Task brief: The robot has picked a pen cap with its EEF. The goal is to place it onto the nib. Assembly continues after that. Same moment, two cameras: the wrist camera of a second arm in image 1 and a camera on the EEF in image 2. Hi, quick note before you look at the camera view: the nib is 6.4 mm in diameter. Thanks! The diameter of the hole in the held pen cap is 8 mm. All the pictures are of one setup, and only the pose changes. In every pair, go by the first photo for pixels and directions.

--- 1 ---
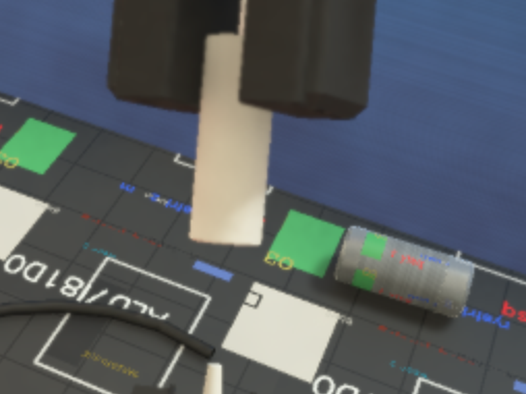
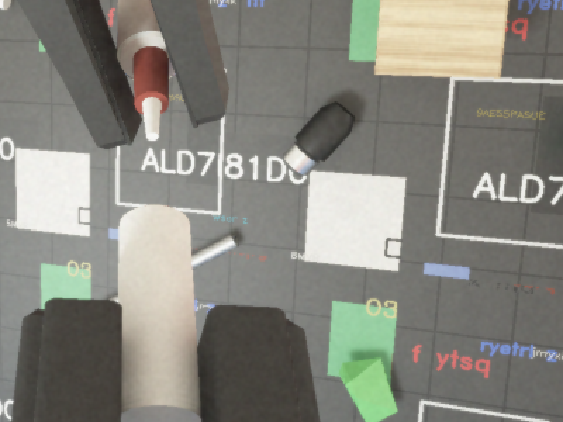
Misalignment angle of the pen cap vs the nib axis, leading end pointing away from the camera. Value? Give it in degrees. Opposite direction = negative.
0
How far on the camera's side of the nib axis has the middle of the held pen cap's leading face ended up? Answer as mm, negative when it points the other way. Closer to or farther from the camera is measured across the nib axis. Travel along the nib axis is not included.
0.2
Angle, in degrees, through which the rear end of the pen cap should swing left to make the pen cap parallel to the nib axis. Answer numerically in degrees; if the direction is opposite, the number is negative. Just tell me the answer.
0
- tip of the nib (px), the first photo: (215, 364)
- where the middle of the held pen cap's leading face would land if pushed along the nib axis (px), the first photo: (214, 365)

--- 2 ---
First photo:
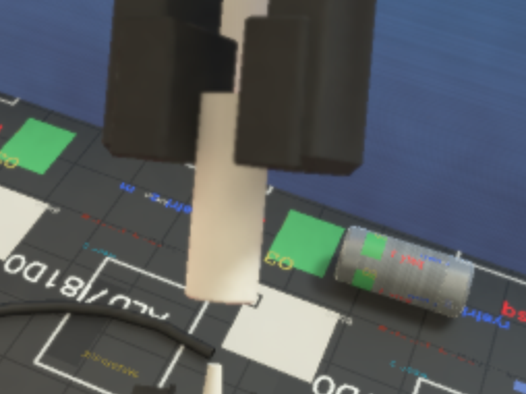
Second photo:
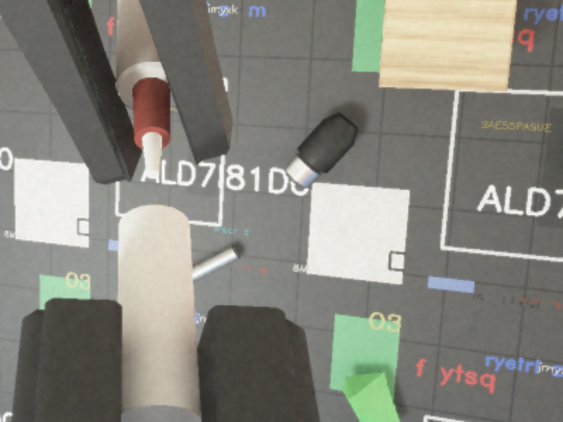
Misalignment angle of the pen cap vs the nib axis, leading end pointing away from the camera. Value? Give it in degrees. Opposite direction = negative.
0
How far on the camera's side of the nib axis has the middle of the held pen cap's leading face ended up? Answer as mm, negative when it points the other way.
0.0
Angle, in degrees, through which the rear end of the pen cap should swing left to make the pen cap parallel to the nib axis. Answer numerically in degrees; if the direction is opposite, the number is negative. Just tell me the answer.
0
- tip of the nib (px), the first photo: (215, 364)
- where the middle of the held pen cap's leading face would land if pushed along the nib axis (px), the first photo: (215, 364)

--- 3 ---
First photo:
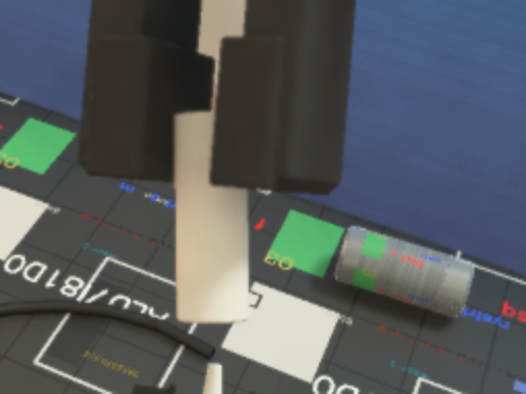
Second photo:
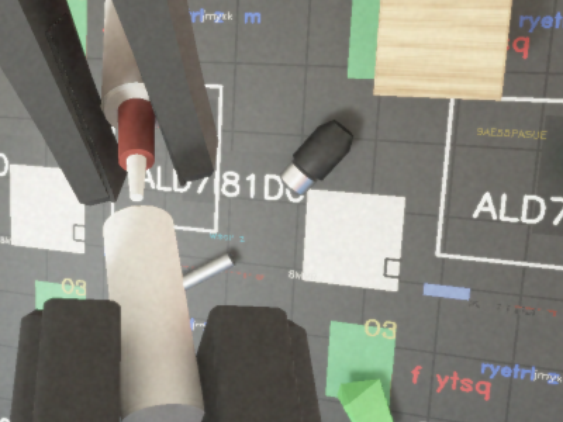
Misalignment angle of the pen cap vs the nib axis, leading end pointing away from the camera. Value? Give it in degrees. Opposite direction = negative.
-2
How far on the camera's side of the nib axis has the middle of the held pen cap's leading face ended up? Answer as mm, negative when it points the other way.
1.6
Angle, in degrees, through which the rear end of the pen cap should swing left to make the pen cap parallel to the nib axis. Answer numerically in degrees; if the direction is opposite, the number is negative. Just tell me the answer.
-6
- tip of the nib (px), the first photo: (215, 364)
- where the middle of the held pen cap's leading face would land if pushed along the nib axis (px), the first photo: (209, 366)
